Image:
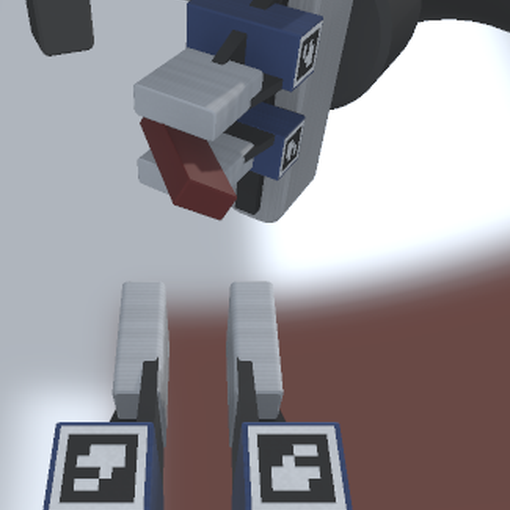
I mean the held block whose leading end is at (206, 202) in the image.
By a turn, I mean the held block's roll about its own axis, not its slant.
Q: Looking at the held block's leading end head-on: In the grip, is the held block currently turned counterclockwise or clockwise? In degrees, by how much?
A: Clockwise, 31 degrees
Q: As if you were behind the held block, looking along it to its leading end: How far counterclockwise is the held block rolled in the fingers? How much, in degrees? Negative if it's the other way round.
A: 31
